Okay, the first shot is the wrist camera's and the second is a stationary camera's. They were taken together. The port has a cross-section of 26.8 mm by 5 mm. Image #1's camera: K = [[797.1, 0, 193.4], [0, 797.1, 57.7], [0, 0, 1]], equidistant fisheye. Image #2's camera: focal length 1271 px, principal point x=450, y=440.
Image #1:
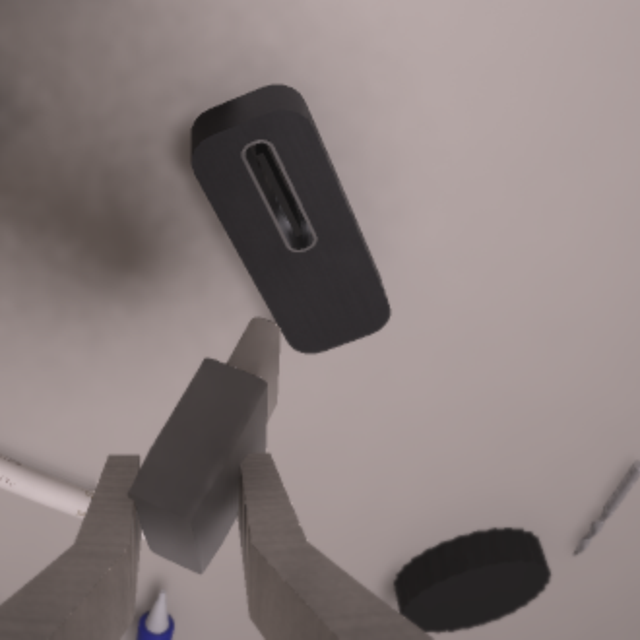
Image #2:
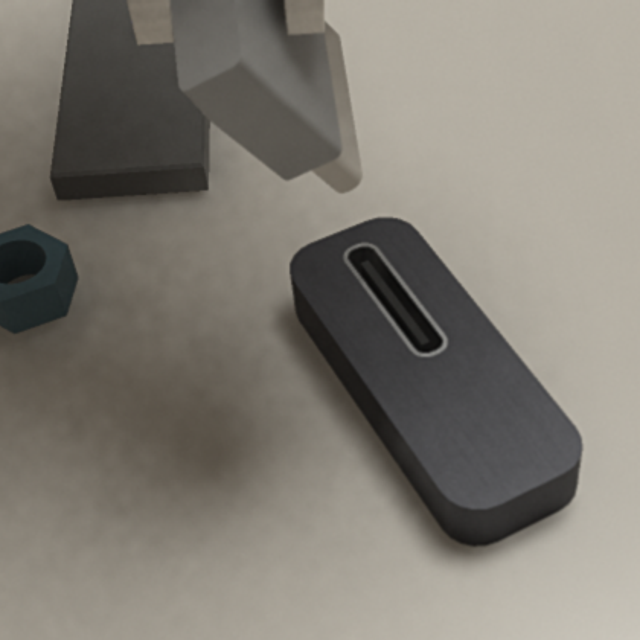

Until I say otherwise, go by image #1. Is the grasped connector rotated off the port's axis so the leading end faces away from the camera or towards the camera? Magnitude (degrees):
11 degrees towards
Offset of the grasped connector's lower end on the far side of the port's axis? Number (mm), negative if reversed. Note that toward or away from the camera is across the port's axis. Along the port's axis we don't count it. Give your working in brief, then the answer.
Image #1: leading end at x=265, y=364, port at x=280, y=198
Image #2: leading end at x=337, y=111, port at x=394, y=298
Let g be the gap along the axis, d the offset away from image #1's camera, and s the offset to the right in image #1
s ≈ -6.7 mm
In image #1 it looks 24.4 mm out along the axis: 0.58 g + 0.81 d + 0.03 s = 24.4
In image #2 it looks 25.9 mm out along the axis: 0.68 g - 0.71 d + 0.15 s = 25.9
Solving: g = 40.8 mm, d = 1.2 mm
Final answer: 1.2
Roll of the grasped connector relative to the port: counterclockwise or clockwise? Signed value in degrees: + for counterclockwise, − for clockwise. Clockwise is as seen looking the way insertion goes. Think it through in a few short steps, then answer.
Across its leading end, its midline runs from x=251, y=358 to x=279, y=369
Matched to the port, that would run from x=252, y=362 to x=278, y=366
So it's rolled about 24° clockwise
Final answer: -24
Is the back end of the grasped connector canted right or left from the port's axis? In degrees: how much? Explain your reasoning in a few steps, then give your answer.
Leading end at x=265, y=364
30 mm back along its center line: x=171, y=533
If it were straight, that would be at x=284, y=531
The difference has a component of 118.3 px left
At about 7.76 px/mm, that's 118.3 / 7.76 = 15.2 mm
Its back end leans asin(15.2 / 30) = 30° that way, so its leading end points right
Final answer: 30 degrees left
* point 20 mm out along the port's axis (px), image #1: x=293, y=265
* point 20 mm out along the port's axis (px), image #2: x=389, y=207
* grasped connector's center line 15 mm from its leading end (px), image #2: x=276, y=53
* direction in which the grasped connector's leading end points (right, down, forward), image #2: [0.45, 0.27, 0.85]
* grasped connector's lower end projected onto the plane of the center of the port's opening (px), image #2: x=356, y=311
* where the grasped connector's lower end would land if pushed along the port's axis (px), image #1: x=246, y=209
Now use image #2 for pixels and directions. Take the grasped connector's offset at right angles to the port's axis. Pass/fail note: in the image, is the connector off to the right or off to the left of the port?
Off to the left
